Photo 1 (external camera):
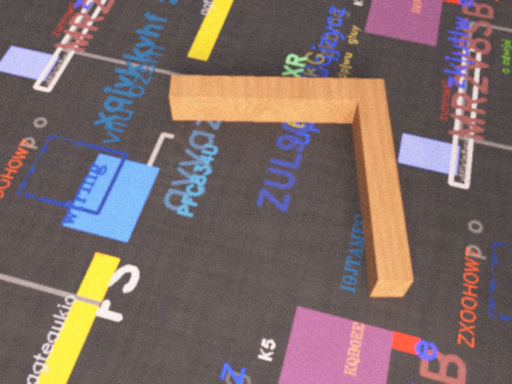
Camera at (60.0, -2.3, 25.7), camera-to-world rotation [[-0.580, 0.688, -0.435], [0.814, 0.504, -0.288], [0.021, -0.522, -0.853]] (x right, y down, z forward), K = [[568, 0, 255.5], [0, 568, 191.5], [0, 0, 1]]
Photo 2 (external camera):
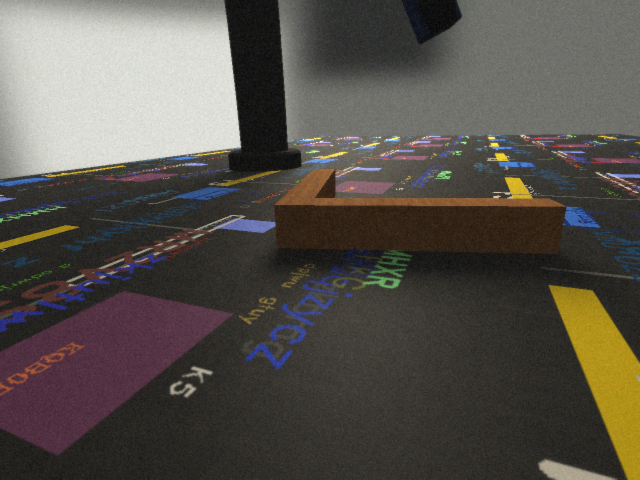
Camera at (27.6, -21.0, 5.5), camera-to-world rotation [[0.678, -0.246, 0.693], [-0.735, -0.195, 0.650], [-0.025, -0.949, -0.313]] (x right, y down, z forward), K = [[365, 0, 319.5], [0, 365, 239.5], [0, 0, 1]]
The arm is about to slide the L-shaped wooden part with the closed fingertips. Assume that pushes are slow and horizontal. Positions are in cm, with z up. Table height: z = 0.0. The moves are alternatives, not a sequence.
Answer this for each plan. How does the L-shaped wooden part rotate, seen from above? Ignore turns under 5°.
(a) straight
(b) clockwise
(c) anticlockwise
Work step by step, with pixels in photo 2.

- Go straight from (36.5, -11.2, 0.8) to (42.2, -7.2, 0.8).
Center of mass: (357, 208)
Path: (293, 248) to (318, 207)
Looking along the push, its line passes 2.2 cm left of the center of mass.
Pushing on the left turns it clockwise.
Answer: b

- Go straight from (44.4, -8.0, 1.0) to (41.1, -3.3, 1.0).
Center of mass: (357, 208)
Path: (353, 199) to (259, 199)
Looking along the push, its line passes 2.4 cm right of the center of mass.
Pushing on the right turns it counterclockwise.
Answer: c
